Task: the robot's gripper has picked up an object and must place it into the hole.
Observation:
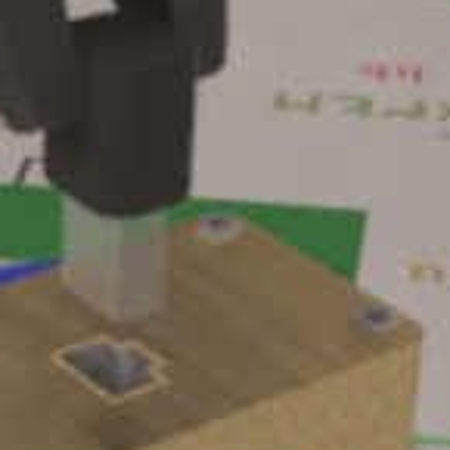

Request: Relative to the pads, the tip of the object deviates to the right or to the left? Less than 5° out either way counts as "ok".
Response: ok
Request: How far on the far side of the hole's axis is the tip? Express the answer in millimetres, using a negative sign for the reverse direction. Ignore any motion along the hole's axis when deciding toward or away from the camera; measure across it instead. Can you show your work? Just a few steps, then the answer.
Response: Tip at (111, 298), hole at (108, 368)
Gap along the axis ≈ 10.6 mm
Pushed straight in, it lands at (110, 372)
Its miss has a component of 4.1 px nearer to the camera
Scale that way ≈ 4.25 px/mm
Offset = 4.1 / 4.25 = 1.0 mm
Final answer: -1.0
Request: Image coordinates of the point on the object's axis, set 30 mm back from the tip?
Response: (120, 66)
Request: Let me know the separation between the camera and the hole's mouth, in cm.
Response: 28.1 cm
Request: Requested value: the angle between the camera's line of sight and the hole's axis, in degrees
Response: 58°
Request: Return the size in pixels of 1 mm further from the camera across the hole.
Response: 4.2
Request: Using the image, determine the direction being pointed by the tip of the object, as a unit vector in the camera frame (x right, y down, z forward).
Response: [0.05, 0.83, 0.56]
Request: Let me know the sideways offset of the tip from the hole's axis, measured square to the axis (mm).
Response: 1.0 mm
